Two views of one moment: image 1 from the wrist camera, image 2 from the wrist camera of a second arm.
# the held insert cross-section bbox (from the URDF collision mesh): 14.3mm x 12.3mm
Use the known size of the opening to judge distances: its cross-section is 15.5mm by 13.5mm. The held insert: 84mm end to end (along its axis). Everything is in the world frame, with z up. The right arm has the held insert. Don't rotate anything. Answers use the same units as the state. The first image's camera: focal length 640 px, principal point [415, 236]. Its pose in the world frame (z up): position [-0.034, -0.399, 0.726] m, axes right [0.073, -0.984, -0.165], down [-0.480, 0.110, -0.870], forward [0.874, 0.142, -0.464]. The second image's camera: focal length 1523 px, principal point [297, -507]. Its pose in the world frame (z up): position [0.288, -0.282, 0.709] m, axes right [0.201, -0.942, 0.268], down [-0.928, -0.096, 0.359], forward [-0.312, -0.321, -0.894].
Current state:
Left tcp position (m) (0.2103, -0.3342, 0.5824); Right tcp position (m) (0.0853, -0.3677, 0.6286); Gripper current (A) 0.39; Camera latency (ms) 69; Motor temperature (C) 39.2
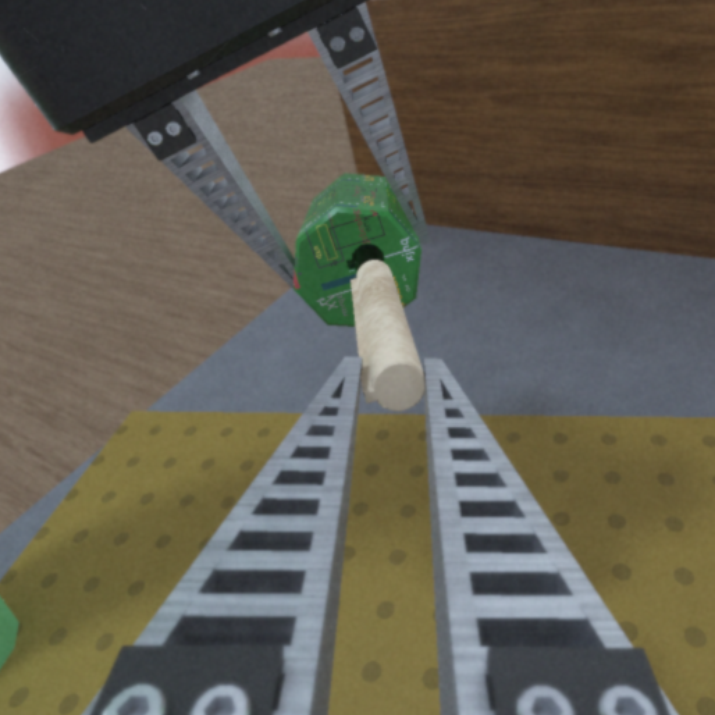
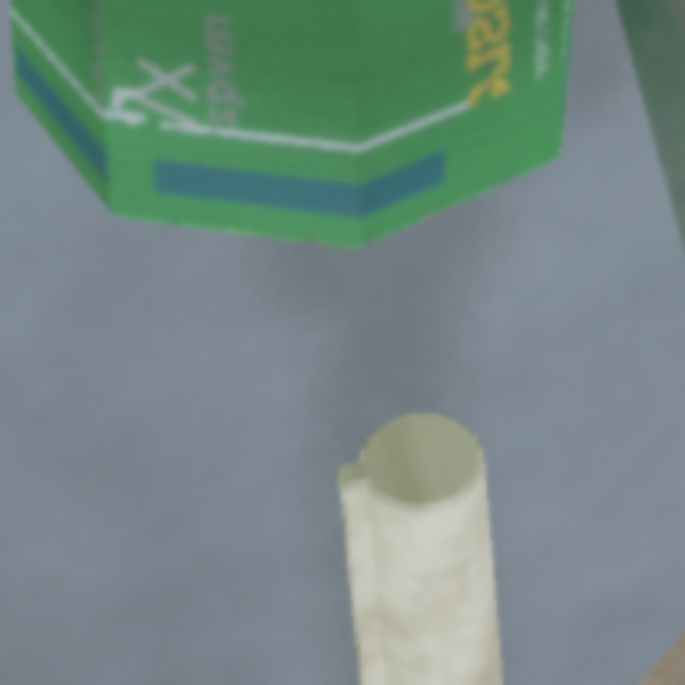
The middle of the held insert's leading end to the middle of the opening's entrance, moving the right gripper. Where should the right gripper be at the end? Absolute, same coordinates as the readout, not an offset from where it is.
(0.1198, -0.3580, 0.6159)

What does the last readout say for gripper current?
0.39 A

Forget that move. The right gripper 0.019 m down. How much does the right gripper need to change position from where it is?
(0.0000, 0.0000, -0.0190)
